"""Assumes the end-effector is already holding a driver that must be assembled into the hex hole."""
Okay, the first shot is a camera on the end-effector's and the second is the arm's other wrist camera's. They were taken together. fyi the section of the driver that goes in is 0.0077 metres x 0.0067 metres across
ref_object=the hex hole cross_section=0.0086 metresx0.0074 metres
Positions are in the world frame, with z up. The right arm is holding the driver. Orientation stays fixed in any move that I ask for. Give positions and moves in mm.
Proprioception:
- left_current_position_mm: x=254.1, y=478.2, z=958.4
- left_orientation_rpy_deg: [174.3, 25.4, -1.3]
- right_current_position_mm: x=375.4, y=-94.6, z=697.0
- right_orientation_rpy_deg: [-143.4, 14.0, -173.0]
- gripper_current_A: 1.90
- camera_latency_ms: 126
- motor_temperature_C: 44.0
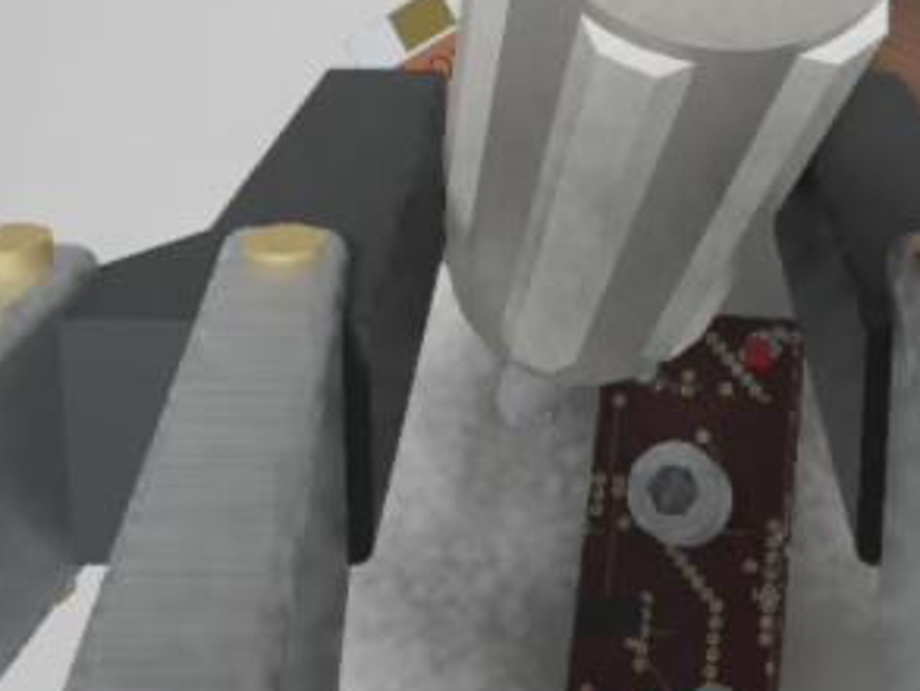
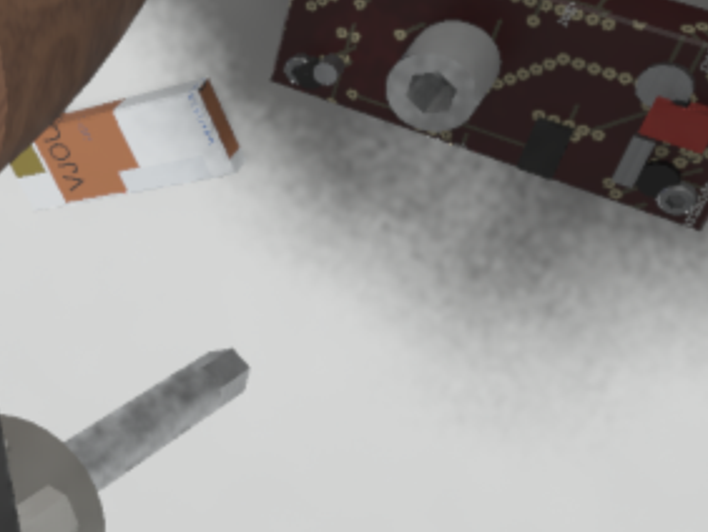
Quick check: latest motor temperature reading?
44.0 C
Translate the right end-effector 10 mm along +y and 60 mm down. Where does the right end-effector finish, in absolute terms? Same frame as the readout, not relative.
x=375.4, y=-84.6, z=637.0
